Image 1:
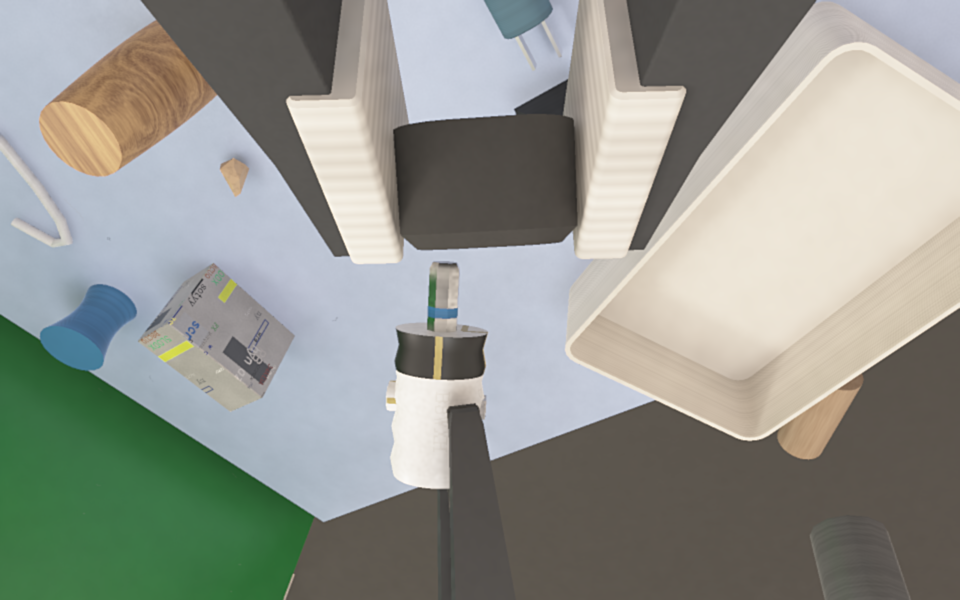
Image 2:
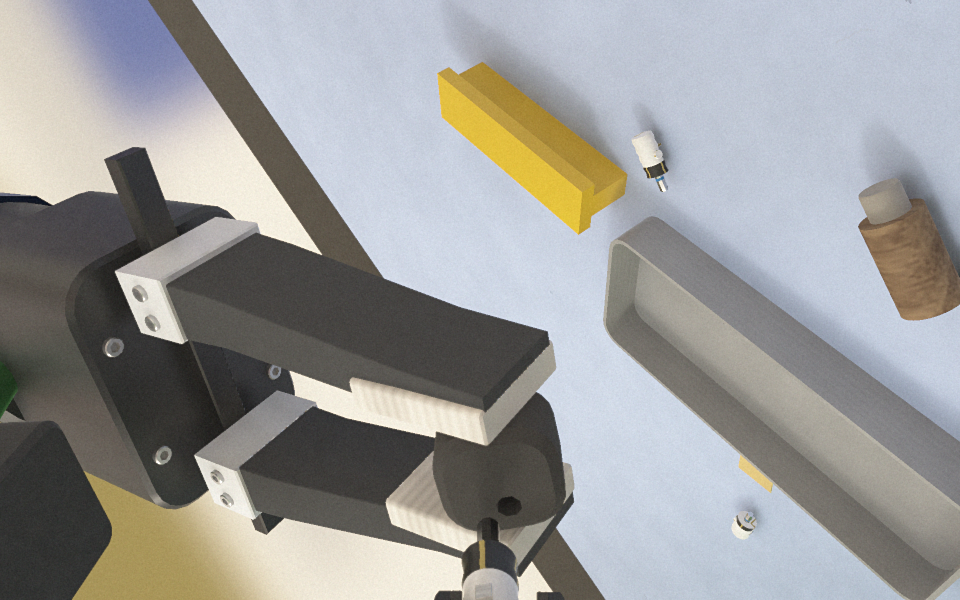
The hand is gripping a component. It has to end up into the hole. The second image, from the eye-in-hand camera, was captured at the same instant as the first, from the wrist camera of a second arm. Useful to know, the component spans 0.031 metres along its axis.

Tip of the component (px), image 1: (445,262)
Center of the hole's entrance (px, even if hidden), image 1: (459,245)
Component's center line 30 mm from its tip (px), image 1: (435,466)
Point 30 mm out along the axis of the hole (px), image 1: (470,443)
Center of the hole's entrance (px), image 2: (509,506)
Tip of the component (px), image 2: (488,523)
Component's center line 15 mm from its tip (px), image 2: (490,588)
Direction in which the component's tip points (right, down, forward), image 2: [-0.03, -0.54, 0.84]
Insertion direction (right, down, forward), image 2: [0.01, -0.45, 0.89]
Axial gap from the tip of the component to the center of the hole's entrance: 2 mm
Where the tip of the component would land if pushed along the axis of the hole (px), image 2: (488,516)
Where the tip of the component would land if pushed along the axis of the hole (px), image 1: (444,247)
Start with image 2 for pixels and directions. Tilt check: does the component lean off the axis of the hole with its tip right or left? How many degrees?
Left, 2°
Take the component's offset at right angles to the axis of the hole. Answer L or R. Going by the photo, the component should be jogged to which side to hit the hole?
R
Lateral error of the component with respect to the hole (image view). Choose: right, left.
Left
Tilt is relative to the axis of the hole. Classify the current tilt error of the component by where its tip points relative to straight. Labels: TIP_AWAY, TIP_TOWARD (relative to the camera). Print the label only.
TIP_TOWARD
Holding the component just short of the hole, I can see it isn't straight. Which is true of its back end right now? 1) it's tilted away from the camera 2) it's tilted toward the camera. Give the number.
1
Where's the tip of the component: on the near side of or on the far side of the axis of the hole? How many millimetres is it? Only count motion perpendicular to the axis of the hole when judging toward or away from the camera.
Far side, 3 mm
